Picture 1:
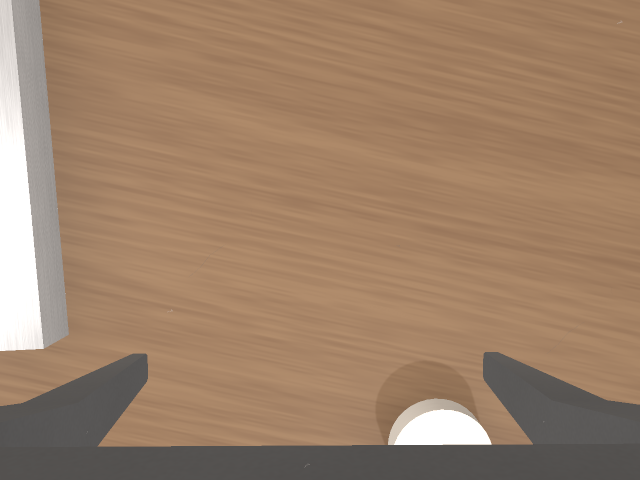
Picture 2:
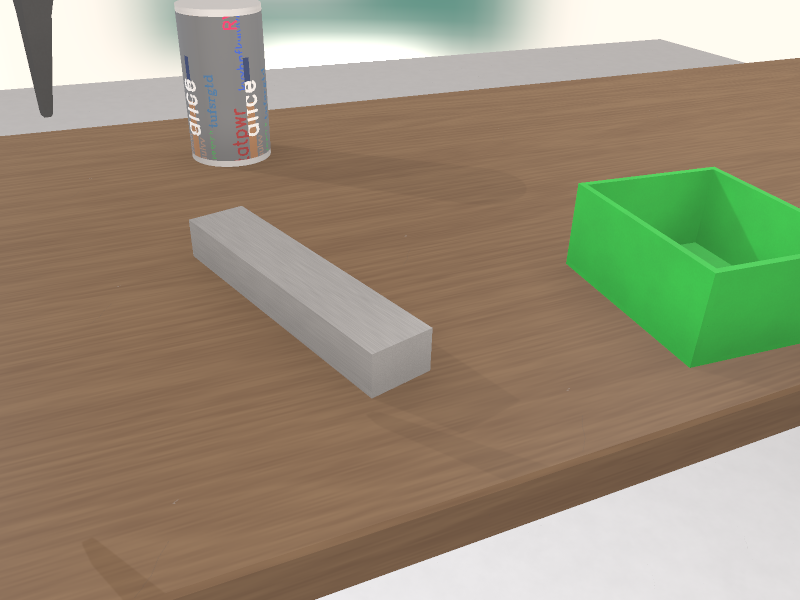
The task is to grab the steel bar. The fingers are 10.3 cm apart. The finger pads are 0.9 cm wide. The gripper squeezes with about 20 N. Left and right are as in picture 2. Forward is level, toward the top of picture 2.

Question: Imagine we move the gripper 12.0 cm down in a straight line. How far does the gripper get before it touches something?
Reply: About 10.7 cm
